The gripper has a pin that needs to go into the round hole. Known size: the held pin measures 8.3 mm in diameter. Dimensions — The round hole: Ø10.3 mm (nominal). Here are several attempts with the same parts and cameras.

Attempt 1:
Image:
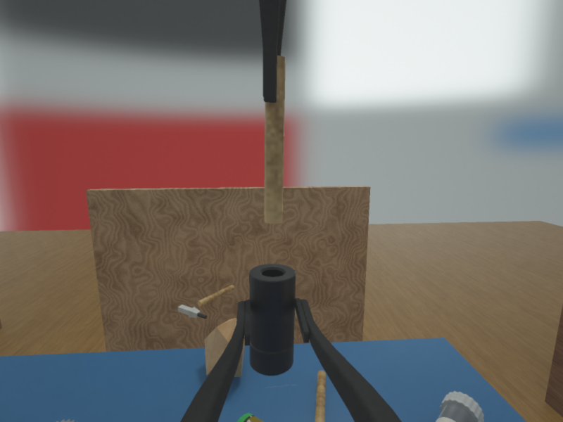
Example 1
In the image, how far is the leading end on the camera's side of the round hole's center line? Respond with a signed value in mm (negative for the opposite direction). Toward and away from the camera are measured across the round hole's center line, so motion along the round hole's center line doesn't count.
0.0

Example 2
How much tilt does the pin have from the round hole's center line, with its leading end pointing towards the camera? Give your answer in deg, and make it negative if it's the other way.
0

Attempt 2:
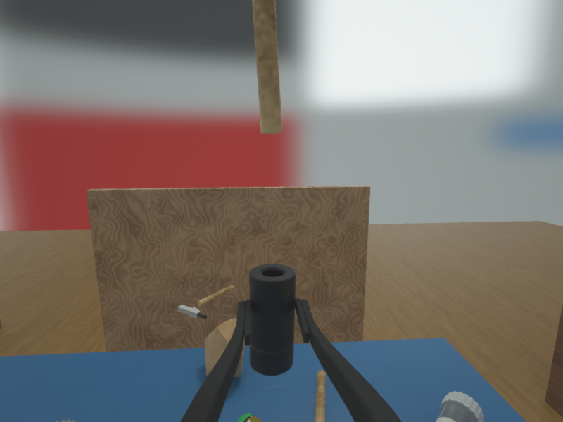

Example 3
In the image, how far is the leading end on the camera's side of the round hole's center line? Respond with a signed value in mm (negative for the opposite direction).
12.4

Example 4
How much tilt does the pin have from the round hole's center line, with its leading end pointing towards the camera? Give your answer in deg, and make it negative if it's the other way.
0

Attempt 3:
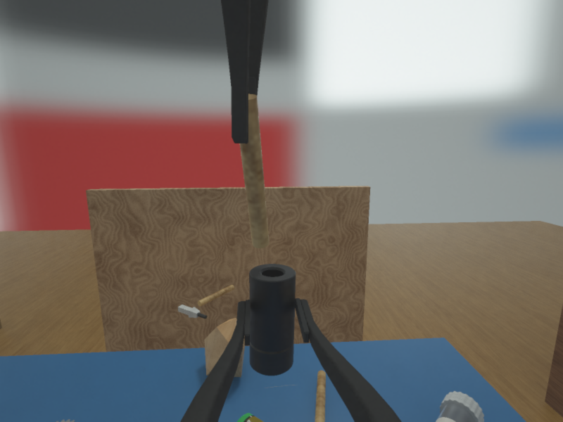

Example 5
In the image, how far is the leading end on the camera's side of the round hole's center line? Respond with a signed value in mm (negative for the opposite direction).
-8.6

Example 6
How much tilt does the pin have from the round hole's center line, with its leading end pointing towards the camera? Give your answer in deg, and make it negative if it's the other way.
-24

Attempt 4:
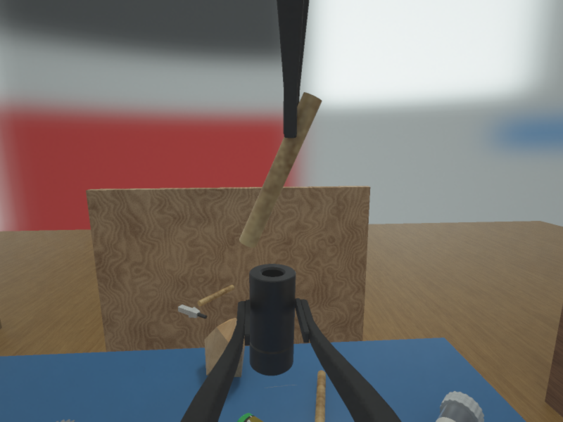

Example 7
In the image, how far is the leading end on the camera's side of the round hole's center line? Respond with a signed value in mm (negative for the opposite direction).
0.6

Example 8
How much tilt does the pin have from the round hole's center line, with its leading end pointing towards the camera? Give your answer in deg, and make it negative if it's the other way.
-4

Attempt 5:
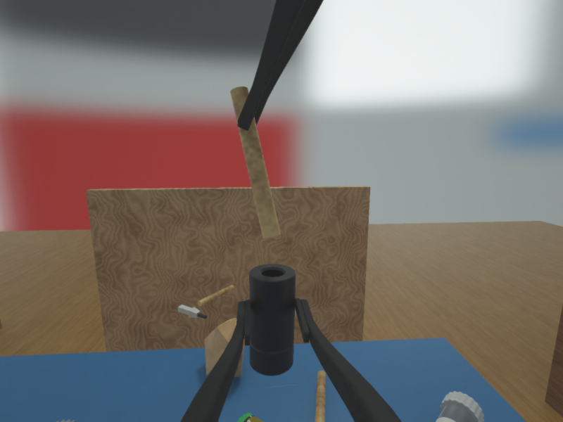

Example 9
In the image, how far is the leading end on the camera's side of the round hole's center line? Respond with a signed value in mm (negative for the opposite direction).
-1.6

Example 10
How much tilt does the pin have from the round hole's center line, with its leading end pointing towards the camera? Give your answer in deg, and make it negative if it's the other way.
11

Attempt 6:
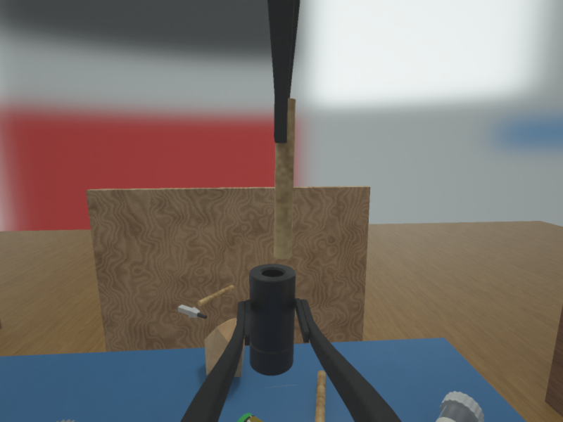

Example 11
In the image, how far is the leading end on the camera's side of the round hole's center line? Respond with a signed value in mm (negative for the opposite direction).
0.4

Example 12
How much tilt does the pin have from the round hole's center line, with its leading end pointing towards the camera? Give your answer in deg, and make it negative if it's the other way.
0

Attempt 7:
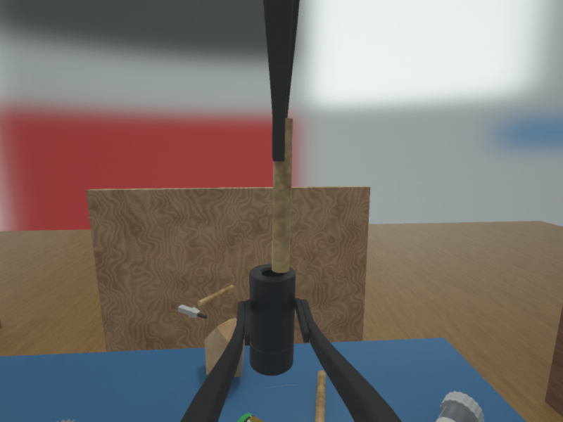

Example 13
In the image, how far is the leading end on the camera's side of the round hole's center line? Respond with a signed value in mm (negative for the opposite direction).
-1.8

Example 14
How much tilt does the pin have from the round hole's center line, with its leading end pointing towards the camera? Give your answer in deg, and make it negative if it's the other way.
1

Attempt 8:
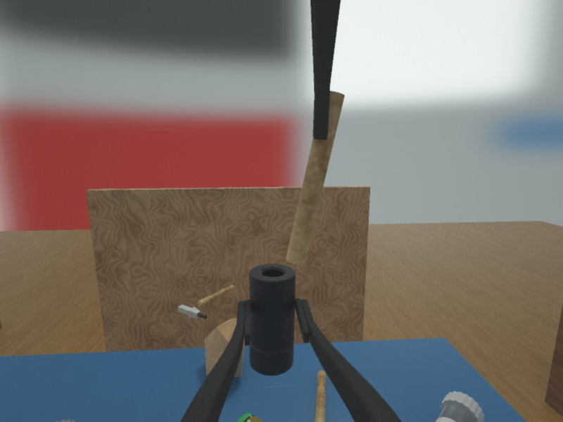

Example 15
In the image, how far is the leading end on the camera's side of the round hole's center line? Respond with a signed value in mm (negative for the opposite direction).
11.4

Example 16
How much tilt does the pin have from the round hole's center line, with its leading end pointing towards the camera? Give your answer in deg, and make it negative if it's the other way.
0
